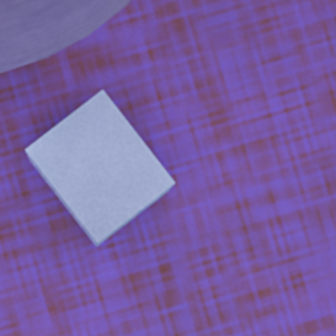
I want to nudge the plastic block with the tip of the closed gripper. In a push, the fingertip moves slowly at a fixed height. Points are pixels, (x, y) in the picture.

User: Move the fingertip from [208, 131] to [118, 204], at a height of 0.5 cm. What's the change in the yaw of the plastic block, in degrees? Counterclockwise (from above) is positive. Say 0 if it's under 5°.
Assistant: -42
